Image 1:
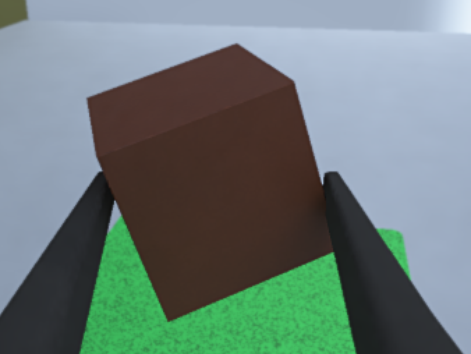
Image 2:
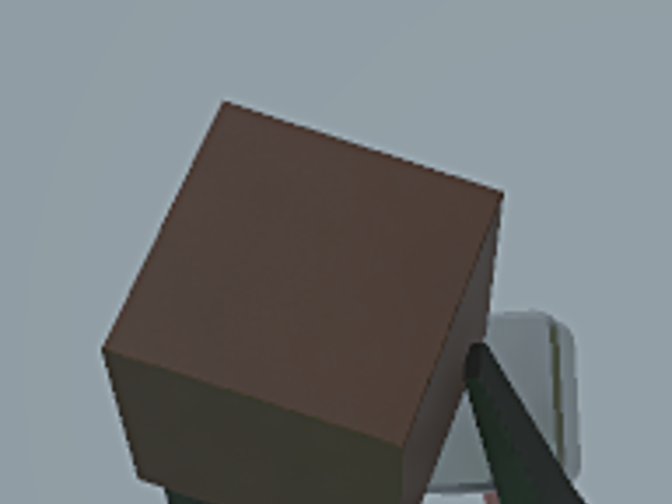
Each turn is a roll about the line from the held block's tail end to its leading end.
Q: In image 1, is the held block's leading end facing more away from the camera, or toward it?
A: Away

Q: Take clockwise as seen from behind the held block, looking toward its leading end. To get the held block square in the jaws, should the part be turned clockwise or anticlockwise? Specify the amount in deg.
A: Clockwise, 18°
